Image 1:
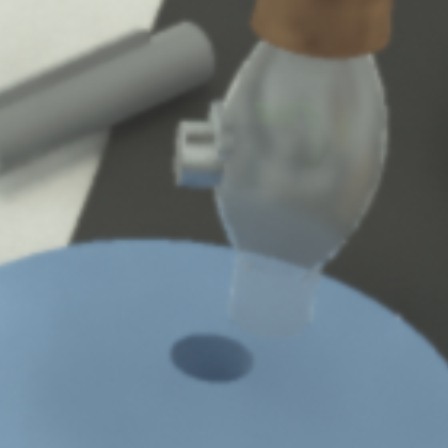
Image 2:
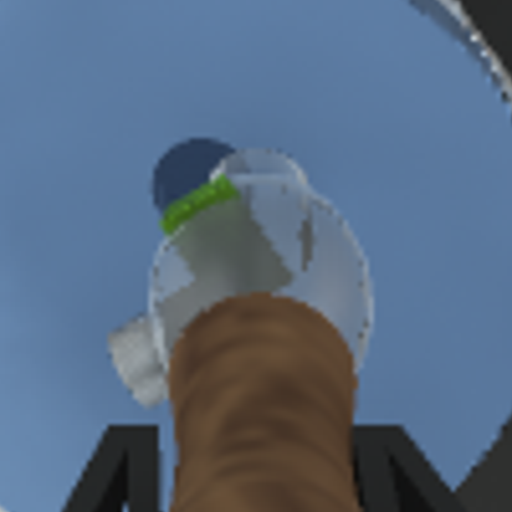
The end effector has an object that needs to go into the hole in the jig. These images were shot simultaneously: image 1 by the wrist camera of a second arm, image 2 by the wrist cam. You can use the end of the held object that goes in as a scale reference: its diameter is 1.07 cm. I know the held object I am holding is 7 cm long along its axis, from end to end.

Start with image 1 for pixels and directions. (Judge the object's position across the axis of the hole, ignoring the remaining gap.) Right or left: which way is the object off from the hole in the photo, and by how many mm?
Right, 6.4 mm
